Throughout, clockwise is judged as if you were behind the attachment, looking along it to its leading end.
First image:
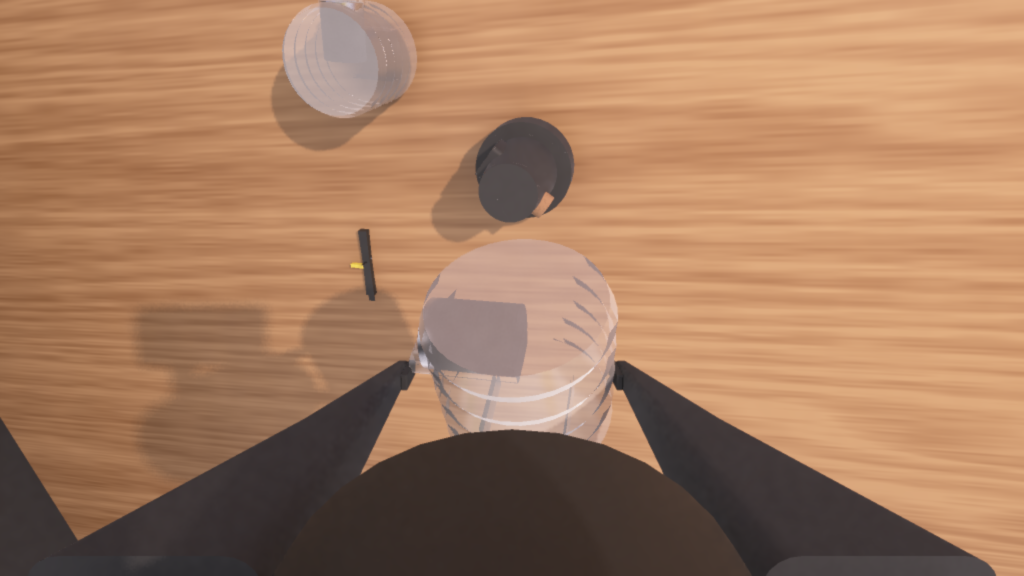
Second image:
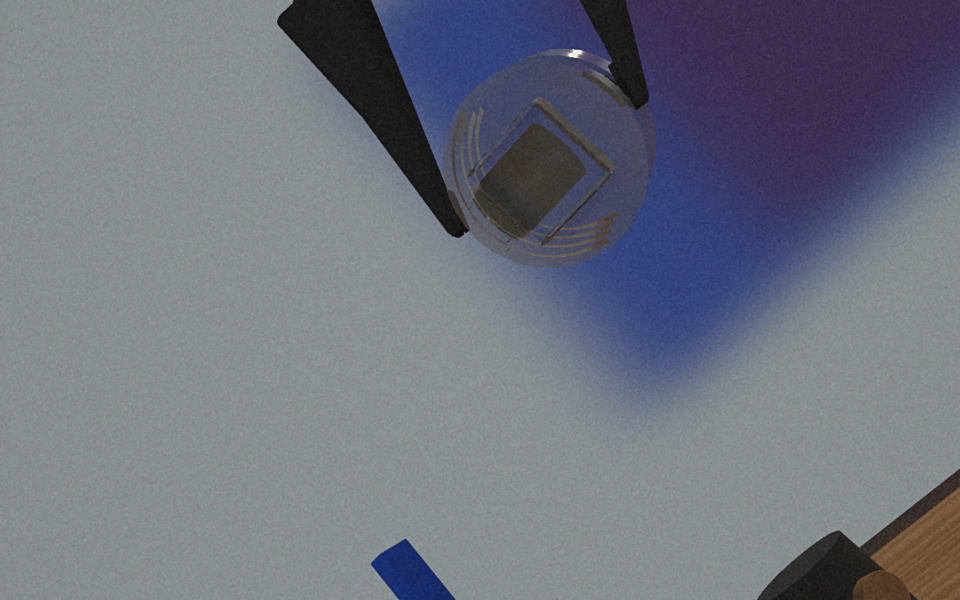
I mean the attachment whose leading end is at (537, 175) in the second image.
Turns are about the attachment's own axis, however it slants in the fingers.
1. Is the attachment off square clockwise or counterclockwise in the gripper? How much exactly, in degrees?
clockwise, 10.9°
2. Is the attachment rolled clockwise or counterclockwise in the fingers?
clockwise
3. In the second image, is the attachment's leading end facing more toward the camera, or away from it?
toward
